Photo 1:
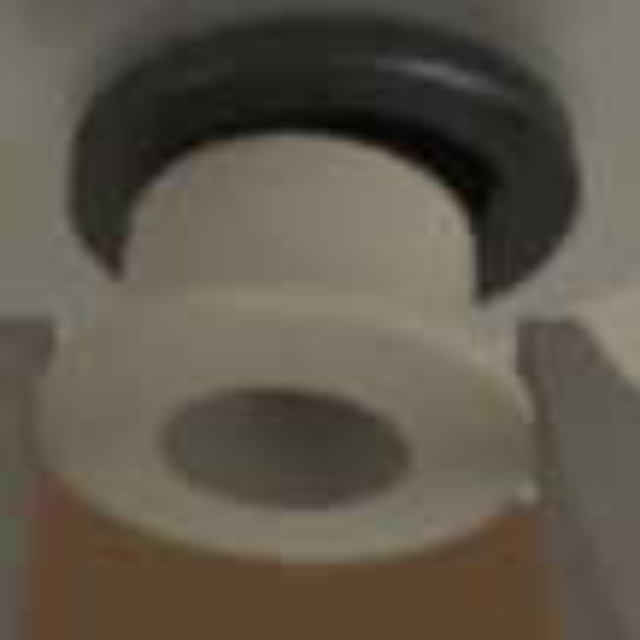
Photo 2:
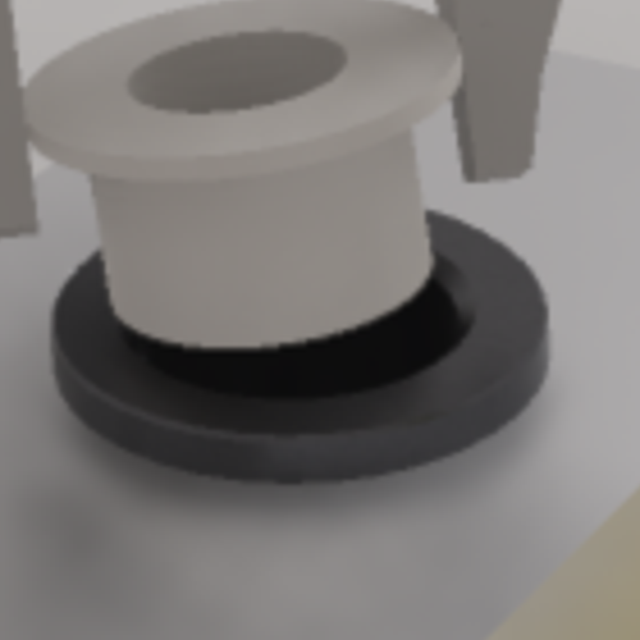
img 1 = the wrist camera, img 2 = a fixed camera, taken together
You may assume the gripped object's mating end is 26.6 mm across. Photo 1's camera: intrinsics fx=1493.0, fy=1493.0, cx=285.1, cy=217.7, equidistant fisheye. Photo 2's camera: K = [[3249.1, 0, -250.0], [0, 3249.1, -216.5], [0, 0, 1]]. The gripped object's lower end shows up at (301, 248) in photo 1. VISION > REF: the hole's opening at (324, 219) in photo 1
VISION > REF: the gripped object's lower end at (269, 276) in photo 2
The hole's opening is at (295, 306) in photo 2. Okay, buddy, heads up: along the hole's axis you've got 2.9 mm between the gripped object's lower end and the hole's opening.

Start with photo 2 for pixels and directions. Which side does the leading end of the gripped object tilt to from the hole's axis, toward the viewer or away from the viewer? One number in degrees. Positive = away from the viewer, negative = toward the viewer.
-5.1
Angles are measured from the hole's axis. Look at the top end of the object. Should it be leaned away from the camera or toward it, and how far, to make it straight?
Toward the camera, 5.1 degrees
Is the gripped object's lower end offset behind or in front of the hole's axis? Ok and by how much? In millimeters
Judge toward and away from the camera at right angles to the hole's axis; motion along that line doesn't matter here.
0.1 mm behind
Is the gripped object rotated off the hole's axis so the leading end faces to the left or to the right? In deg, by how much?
4.9° right
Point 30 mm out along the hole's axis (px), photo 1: (329, 583)
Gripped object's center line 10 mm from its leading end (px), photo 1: (292, 356)
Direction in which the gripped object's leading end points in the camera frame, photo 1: [0.07, -0.79, 0.61]
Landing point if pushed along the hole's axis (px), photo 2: (271, 306)
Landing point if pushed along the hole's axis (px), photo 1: (301, 216)
